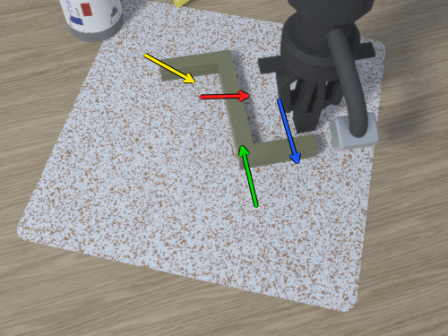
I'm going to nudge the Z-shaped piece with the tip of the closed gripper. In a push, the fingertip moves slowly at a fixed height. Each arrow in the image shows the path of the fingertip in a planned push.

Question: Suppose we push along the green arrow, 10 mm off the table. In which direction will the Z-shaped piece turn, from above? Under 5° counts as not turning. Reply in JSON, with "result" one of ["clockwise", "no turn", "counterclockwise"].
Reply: {"result": "no turn"}
